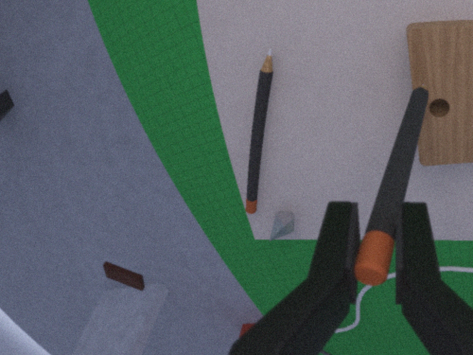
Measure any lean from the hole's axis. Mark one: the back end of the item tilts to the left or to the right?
left
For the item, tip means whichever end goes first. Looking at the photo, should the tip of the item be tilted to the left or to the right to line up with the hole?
To the left.
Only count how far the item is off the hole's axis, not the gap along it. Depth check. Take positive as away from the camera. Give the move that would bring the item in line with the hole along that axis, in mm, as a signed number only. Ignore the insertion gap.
+18
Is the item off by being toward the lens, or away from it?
Toward the lens, 18 mm.
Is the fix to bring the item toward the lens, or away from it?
Away from the lens, 18 mm.
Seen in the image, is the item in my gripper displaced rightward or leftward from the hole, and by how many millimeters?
Leftward, 6 mm
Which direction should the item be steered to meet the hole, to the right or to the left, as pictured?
It should be steered to the right.
